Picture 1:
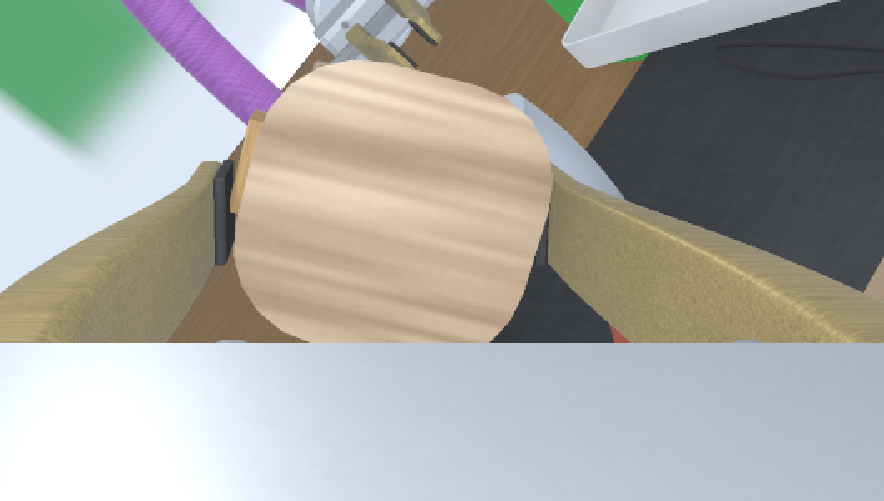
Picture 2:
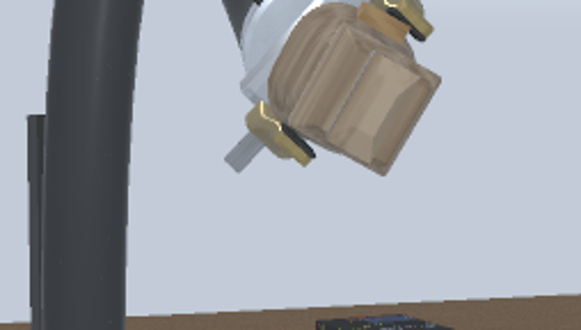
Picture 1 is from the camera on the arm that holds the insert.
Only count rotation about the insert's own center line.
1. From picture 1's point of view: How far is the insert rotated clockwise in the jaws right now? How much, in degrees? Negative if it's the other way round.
+14
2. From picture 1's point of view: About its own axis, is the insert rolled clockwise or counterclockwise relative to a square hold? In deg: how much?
Clockwise, 14 deg
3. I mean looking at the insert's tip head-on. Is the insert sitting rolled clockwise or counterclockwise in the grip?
Counterclockwise
